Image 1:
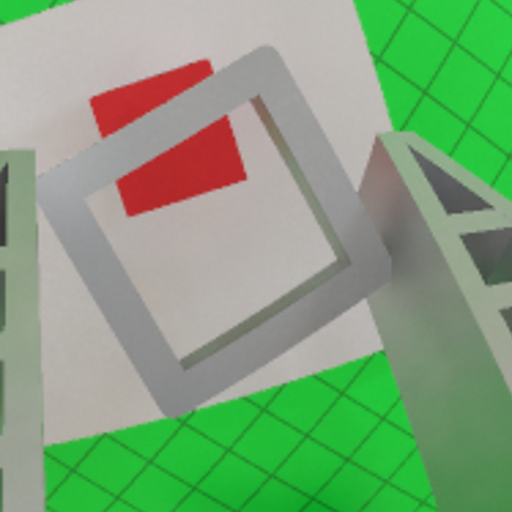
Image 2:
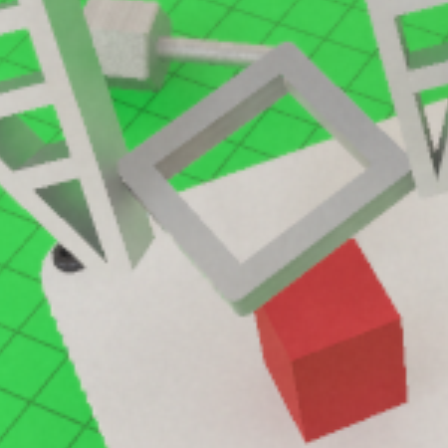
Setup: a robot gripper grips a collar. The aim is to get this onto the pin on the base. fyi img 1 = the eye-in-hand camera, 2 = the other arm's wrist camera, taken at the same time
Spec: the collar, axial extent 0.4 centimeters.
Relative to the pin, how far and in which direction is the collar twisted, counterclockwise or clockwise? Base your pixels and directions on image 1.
It's twisted 11.9° counterclockwise.
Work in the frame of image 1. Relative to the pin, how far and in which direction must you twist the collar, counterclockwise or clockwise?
Twist it 11.9° clockwise.
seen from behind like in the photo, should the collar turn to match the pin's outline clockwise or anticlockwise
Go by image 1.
clockwise
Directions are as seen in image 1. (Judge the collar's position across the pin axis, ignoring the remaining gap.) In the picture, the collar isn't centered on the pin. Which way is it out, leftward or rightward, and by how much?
Rightward, 4.8 mm
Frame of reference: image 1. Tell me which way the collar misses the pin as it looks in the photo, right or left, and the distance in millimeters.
Right, 4.8 millimeters
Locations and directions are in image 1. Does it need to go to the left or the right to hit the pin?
left
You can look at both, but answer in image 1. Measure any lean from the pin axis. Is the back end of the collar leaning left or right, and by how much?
Right, 9.7°
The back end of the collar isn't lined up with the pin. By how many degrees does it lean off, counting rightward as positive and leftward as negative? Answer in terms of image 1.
+9.7°
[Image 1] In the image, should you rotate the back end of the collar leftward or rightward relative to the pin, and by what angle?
Leftward, 9.7°
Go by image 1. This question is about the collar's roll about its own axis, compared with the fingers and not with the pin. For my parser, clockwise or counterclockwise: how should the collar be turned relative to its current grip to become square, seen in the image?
clockwise
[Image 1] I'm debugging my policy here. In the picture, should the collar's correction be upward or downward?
Upward
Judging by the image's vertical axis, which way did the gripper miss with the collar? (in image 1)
Down
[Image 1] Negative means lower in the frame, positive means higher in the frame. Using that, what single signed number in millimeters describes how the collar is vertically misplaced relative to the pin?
-7.9 mm
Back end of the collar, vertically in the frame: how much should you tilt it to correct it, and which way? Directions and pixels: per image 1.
7.4°, down
